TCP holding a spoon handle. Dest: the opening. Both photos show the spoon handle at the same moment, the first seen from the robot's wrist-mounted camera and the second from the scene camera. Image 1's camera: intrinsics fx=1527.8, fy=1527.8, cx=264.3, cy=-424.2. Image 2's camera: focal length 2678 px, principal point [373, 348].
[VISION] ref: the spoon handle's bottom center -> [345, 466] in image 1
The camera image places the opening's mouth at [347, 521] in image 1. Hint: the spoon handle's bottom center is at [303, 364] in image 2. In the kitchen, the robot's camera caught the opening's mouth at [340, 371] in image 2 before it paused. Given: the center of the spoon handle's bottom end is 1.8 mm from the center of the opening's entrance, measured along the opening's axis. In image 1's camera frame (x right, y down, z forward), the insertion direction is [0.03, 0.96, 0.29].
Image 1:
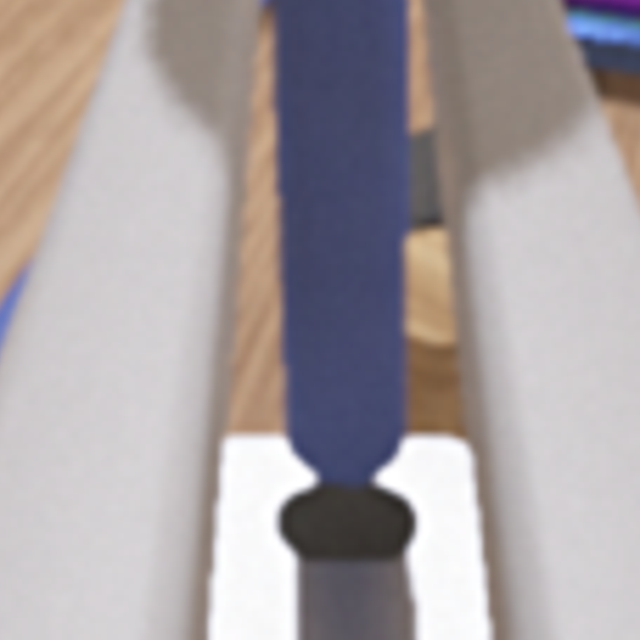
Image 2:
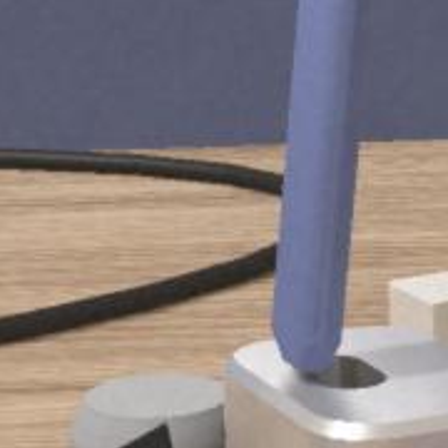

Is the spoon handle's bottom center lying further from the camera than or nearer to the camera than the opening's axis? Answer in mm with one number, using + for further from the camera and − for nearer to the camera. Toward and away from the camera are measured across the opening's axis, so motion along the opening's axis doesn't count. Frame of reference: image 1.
5.3
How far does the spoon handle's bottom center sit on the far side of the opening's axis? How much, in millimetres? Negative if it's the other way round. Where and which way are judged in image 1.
5.3
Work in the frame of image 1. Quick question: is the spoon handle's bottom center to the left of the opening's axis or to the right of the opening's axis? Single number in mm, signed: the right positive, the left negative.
-0.1
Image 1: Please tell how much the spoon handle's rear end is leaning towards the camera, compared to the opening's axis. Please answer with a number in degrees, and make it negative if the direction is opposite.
7
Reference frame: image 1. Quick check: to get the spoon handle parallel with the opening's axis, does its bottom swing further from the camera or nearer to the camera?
nearer
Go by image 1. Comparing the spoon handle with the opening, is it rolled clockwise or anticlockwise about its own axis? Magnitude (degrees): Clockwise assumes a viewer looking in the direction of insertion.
clockwise, 2°
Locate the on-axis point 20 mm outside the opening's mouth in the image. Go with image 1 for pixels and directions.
[345, 371]
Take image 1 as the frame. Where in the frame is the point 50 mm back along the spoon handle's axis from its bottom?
[341, 116]
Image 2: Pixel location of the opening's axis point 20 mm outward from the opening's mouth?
[337, 224]
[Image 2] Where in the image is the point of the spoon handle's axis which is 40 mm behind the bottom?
[330, 60]
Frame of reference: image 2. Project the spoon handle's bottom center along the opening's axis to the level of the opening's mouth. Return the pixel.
[303, 377]
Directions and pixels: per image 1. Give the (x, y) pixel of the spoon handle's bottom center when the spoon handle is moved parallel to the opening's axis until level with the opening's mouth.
[345, 479]
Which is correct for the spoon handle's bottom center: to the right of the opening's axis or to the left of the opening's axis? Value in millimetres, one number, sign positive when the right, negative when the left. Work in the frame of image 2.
-4.8
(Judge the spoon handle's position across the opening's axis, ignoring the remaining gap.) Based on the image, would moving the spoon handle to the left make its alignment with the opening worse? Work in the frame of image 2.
Yes
